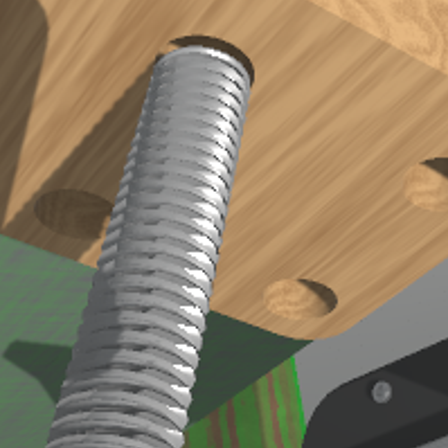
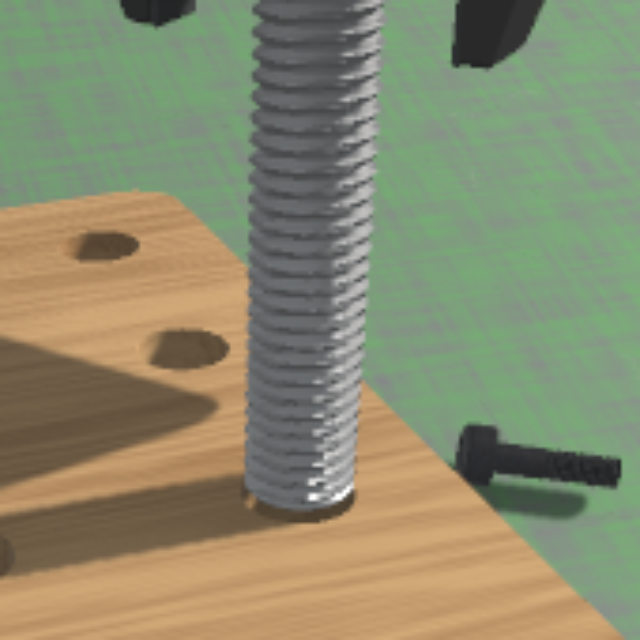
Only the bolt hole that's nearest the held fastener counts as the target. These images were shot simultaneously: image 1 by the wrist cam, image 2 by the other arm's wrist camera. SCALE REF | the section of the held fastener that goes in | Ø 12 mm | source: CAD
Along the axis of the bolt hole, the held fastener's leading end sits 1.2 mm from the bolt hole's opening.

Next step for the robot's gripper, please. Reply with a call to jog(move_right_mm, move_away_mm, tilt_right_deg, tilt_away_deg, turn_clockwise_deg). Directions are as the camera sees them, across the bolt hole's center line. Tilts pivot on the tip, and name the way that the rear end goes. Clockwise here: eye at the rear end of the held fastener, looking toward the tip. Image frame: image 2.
jog(0.0, 0.0, 0, 0, 0)
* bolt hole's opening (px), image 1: (204, 70)
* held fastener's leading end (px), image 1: (203, 78)
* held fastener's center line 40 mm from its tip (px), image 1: (127, 393)
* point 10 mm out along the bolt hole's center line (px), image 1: (190, 133)
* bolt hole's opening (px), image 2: (298, 492)
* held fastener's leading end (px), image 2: (298, 483)
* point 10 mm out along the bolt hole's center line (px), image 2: (302, 410)
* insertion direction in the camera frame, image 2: [0.05, 0.84, 0.55]
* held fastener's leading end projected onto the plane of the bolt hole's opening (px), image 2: (298, 492)
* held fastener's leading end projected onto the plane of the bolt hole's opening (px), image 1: (204, 71)
